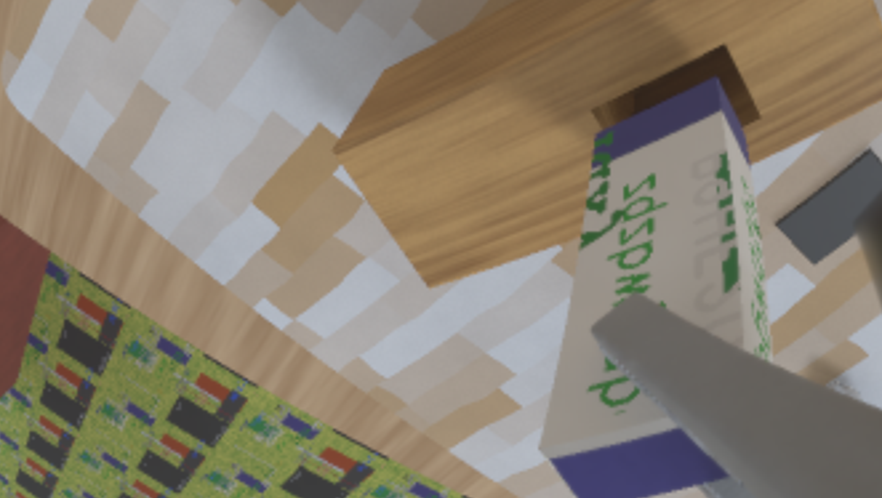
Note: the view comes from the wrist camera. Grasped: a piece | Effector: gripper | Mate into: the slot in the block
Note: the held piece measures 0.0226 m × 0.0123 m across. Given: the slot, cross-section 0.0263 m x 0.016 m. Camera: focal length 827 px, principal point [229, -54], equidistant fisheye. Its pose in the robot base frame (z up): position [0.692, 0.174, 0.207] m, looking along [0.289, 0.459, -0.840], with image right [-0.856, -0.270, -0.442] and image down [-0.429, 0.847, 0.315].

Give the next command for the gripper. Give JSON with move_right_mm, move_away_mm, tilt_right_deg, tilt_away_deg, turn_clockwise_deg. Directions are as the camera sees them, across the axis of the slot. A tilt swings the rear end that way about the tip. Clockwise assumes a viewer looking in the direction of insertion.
{"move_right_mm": 1.2, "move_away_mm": -0.1, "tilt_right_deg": 0, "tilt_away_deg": 0, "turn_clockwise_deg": 0}
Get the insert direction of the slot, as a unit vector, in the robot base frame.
[0.00, 0.00, -1.00]
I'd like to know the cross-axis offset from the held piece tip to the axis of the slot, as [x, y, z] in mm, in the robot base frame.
[-0.9, -0.8, 0.0]
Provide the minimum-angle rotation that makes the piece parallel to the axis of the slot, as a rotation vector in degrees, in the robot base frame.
[0, 0, 0]
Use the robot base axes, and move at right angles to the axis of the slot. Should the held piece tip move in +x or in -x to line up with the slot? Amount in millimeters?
-x, 0.9 mm
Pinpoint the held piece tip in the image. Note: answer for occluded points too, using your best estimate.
[670, 131]
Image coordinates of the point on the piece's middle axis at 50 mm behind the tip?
[667, 348]
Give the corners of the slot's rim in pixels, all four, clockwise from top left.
[590, 109], [725, 42], [761, 118], [629, 178]
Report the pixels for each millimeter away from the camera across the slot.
5.1
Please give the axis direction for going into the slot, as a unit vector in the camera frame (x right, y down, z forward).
[0.44, -0.31, 0.84]
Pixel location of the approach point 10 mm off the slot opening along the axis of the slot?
[677, 144]
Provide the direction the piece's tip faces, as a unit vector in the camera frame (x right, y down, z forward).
[0.44, -0.32, 0.84]
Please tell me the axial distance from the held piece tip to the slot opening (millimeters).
5.4 mm
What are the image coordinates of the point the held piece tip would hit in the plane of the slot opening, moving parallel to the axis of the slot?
[670, 115]
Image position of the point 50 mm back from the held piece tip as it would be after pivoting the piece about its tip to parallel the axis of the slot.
[666, 347]
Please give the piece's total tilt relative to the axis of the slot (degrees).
0.4°
